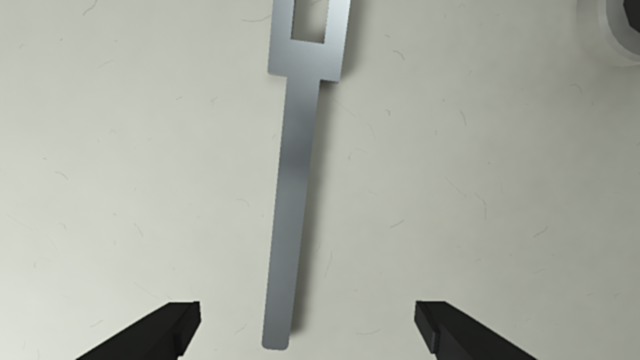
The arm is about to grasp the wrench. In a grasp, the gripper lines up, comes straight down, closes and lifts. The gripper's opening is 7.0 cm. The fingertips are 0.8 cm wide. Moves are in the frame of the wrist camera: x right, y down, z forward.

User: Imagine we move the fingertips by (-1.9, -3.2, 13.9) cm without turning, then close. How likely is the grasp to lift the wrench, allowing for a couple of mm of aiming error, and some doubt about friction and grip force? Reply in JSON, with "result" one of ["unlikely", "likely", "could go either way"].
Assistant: {"result": "could go either way"}

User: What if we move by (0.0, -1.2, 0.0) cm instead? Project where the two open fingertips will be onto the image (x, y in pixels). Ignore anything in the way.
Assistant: (201, 275) and (414, 275)

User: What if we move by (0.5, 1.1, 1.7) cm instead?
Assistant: (232, 319) and (413, 318)
